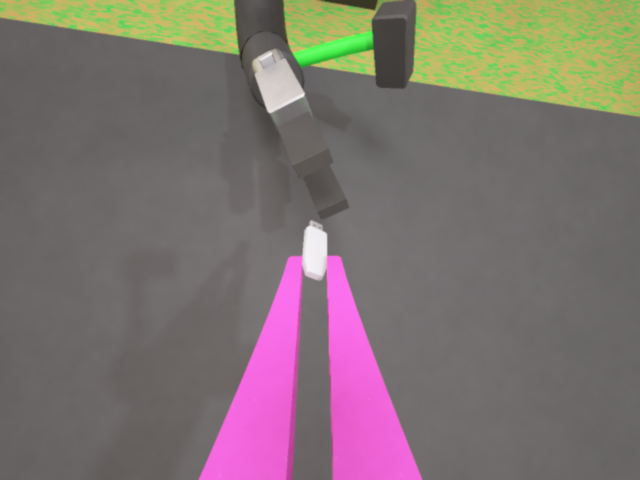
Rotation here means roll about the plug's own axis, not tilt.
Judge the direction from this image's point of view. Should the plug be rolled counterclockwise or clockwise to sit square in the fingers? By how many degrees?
Counterclockwise, 31°
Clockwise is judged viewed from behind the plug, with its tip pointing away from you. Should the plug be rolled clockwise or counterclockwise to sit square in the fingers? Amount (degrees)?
Counterclockwise, 31°
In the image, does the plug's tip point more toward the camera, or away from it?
Away
